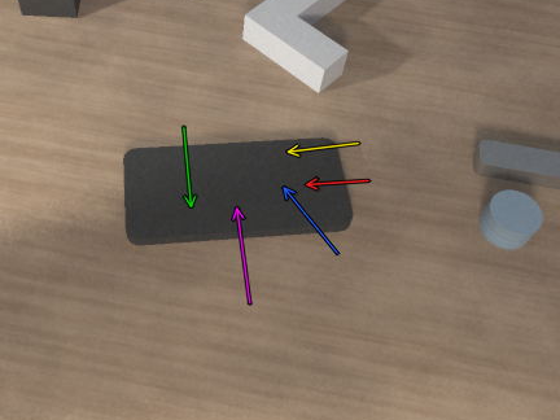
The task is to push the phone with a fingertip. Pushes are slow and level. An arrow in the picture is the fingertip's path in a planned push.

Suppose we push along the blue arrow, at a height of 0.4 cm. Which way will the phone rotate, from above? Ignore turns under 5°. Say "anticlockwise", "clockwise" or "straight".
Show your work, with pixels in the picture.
The push goes from (337, 253) to (284, 188).
In the picture, it goes mostly up.
The center of mass is at (236, 189).
The push's line passes right of the center of mass.
Pushing up, right of the center of mass, turns it counterclockwise.
Answer: anticlockwise
